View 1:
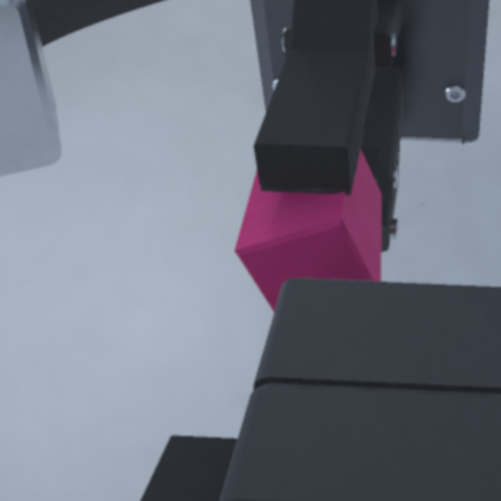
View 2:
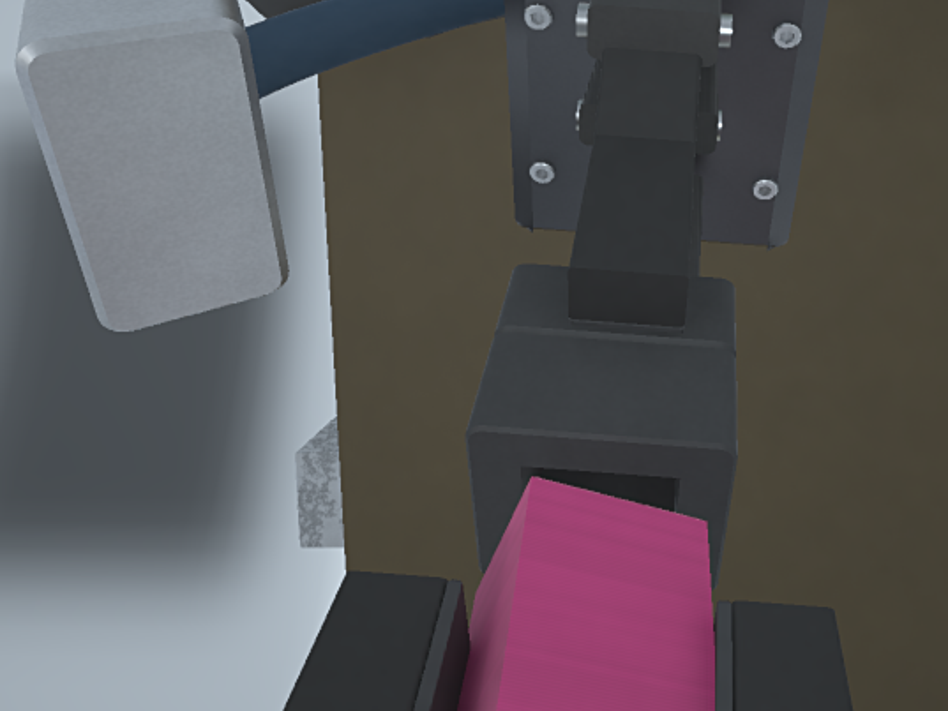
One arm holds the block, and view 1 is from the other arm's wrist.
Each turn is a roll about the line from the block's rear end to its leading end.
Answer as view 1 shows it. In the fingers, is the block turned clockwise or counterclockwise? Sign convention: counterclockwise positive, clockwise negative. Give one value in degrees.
+18.7
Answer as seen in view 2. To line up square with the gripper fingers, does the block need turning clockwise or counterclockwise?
Counterclockwise
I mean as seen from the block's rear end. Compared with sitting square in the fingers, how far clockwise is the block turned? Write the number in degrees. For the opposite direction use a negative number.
+18.7
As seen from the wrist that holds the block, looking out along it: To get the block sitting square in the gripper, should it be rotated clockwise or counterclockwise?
Counterclockwise
